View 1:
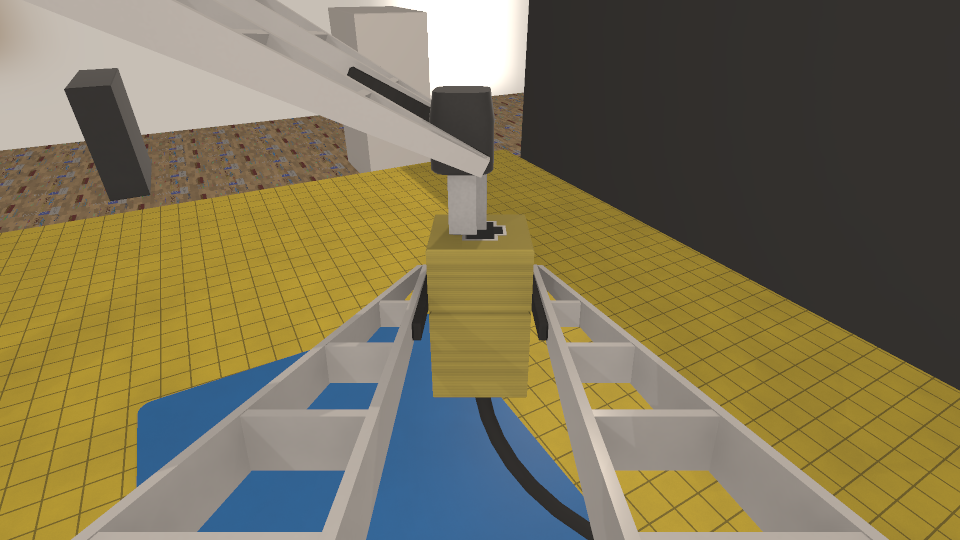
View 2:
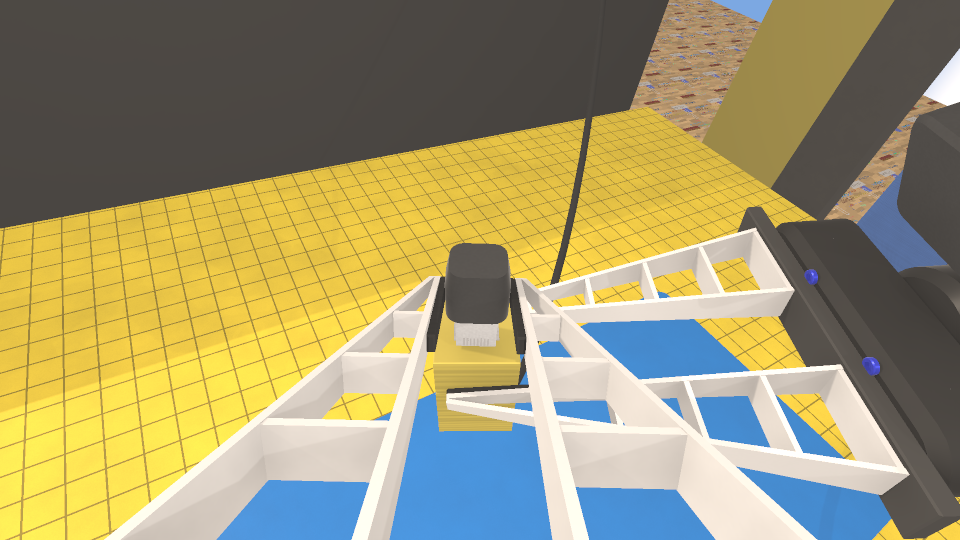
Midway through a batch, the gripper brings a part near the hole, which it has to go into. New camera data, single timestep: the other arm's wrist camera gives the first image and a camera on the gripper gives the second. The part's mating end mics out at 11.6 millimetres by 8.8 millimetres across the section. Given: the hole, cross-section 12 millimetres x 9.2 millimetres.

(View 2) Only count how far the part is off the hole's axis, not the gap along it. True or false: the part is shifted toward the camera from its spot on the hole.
True
